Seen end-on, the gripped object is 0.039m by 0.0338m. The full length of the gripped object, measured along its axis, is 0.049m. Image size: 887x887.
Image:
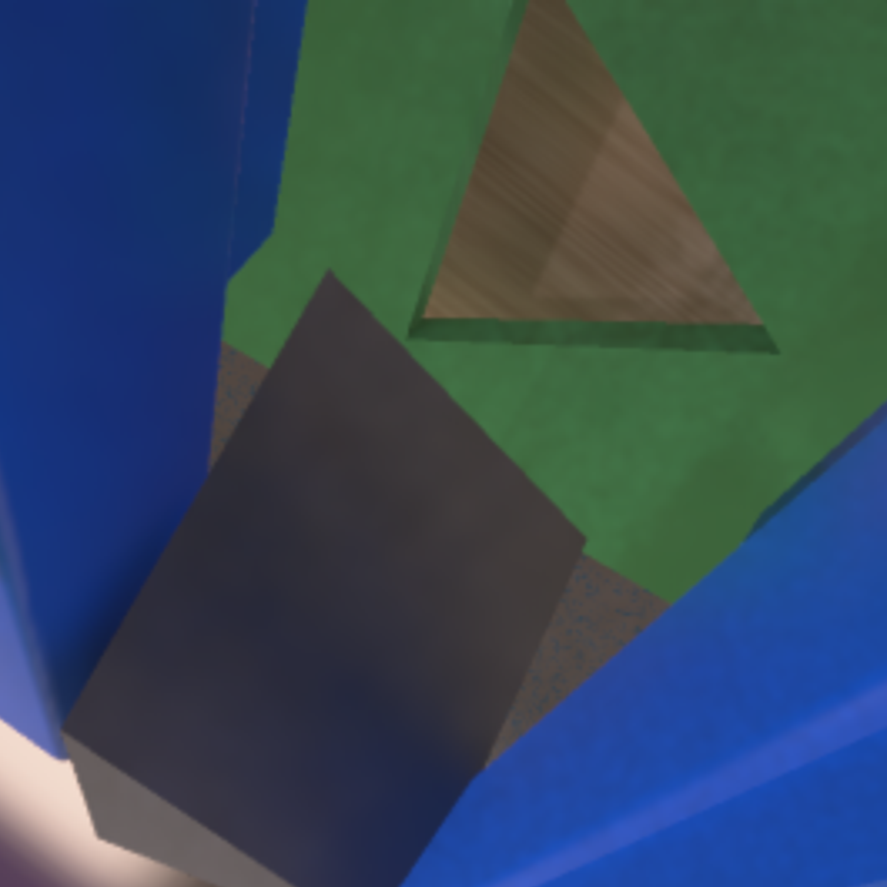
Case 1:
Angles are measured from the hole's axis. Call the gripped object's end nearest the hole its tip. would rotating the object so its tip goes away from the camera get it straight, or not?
no
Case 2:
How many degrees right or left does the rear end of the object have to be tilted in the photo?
9° left.
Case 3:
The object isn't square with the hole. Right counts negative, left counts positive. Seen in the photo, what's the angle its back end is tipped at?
-9°
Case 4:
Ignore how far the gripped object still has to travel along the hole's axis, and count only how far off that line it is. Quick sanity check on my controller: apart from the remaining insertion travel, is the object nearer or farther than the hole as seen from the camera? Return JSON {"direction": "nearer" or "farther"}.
{"direction": "farther"}
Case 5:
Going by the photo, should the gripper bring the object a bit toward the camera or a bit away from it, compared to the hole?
A bit toward the camera, 0.6 mm.
